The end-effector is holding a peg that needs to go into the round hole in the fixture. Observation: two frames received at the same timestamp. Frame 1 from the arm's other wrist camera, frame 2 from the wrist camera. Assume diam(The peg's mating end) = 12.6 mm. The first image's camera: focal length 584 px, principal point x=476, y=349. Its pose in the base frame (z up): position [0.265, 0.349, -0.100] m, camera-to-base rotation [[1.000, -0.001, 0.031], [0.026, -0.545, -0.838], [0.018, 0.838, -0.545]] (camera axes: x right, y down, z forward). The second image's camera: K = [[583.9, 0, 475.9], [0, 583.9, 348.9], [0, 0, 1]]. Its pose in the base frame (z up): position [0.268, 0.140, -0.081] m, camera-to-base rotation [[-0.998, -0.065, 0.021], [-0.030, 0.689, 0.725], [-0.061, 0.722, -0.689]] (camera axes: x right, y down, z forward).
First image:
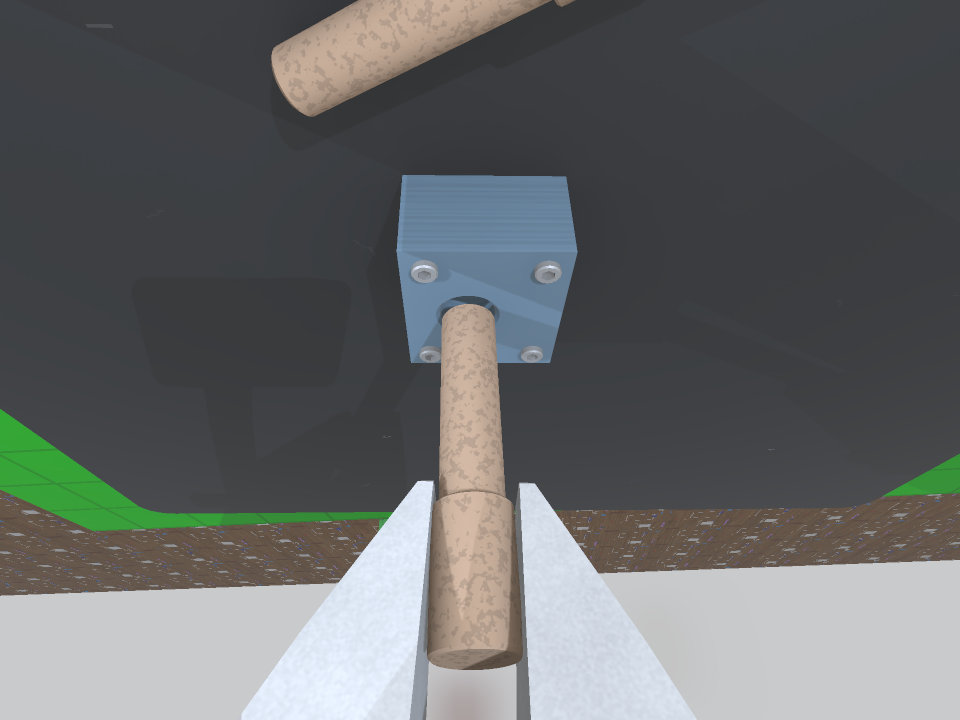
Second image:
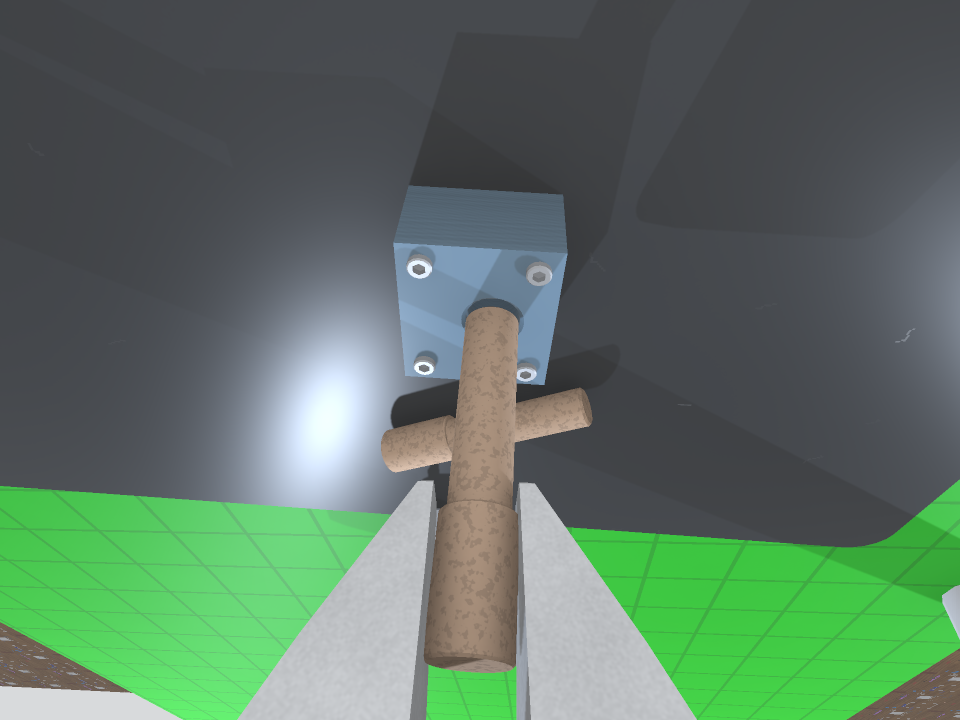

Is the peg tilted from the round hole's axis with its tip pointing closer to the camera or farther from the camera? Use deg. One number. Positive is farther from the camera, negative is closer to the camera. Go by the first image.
7

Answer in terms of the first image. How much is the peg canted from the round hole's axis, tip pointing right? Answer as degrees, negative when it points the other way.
0

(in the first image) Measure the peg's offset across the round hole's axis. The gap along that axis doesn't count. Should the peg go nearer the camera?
Yes

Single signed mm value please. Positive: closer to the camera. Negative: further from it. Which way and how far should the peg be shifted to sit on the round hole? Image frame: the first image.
0.7

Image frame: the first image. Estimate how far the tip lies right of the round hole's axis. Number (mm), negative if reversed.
0.1
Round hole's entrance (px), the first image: x=467, y=315
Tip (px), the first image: x=468, y=320
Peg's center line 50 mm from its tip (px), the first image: x=472, y=521
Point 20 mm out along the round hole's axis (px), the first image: x=468, y=389
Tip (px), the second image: x=492, y=321
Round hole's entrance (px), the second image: x=492, y=321
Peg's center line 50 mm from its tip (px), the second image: x=478, y=527
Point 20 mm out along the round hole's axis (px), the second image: x=488, y=385
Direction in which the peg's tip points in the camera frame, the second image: [0.07, -0.80, 0.60]
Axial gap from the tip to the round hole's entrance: 0.8 mm
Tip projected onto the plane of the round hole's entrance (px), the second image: x=492, y=319
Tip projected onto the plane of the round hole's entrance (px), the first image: x=468, y=317

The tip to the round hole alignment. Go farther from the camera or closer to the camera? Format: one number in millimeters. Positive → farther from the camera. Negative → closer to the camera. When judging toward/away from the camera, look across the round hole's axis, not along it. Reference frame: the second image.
0.7

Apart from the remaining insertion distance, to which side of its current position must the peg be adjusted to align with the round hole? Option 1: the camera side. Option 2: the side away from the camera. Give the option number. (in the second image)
2
